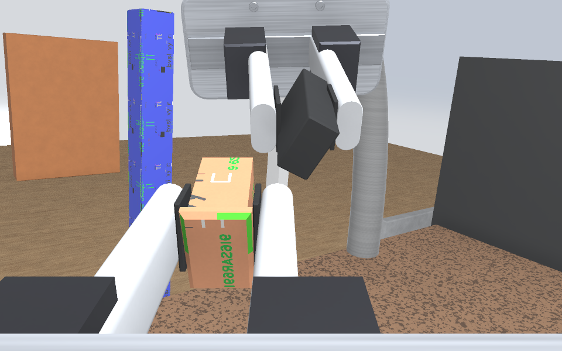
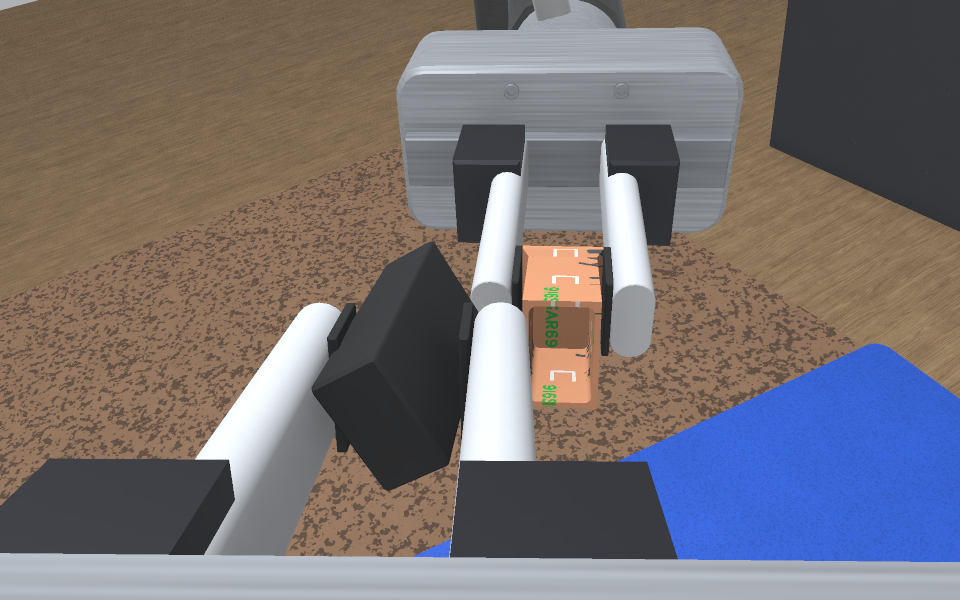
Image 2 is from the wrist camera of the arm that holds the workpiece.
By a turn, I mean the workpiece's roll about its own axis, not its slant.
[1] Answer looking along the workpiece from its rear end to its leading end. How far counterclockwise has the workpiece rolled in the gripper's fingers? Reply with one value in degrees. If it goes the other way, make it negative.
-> 30
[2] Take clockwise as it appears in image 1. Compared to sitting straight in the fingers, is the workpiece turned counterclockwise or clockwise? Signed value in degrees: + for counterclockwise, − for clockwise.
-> -30
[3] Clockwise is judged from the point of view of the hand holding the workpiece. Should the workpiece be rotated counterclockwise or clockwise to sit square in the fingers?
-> clockwise
